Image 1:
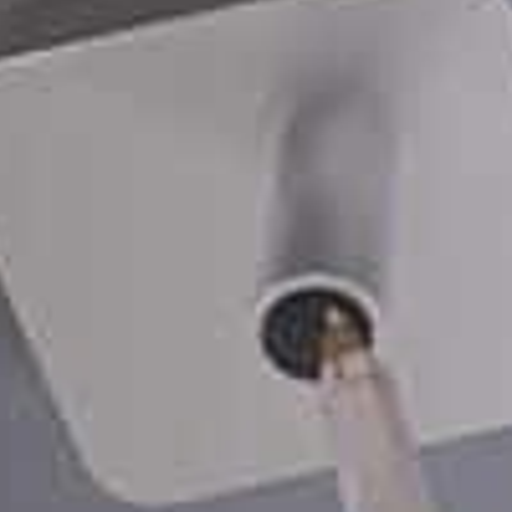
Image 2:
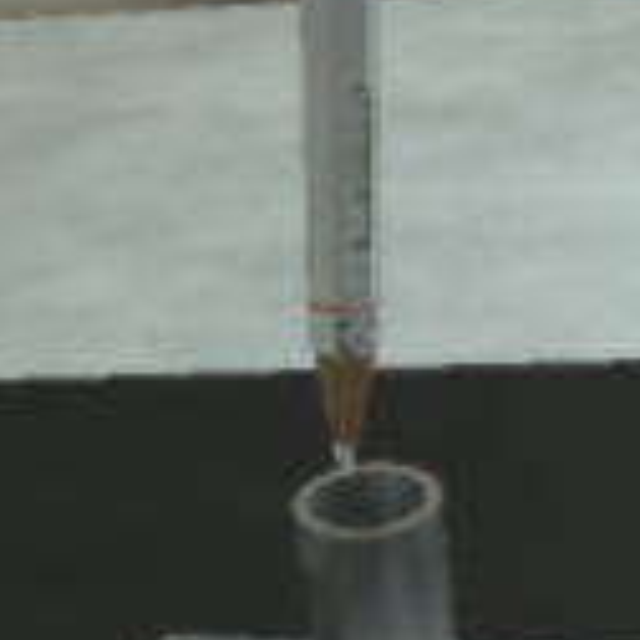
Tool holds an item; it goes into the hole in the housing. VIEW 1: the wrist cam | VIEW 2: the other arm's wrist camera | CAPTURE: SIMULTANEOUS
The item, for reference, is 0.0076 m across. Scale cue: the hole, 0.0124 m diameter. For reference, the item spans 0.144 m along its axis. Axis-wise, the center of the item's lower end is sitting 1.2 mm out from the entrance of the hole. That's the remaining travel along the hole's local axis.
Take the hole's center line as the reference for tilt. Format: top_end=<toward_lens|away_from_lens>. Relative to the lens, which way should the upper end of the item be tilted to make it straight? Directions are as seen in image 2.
top_end=toward_lens

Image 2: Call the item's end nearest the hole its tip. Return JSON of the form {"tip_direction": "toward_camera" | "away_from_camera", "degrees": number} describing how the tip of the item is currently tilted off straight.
{"tip_direction": "toward_camera", "degrees": 10}

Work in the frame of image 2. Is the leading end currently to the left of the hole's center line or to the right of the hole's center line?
left

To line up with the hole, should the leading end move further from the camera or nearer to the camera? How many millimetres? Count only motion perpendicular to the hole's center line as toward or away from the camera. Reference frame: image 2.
3.6 mm nearer

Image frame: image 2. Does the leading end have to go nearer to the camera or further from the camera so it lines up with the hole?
nearer
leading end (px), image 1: x=333, y=313
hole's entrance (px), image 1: x=317, y=335
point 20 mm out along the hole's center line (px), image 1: x=303, y=445
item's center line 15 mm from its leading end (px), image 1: x=355, y=390
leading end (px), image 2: x=346, y=474
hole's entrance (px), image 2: x=367, y=499
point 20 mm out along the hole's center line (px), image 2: x=344, y=317
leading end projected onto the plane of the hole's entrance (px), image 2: x=347, y=485
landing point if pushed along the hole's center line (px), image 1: x=334, y=307

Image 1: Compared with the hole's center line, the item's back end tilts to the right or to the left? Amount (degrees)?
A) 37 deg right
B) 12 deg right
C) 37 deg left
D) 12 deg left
B
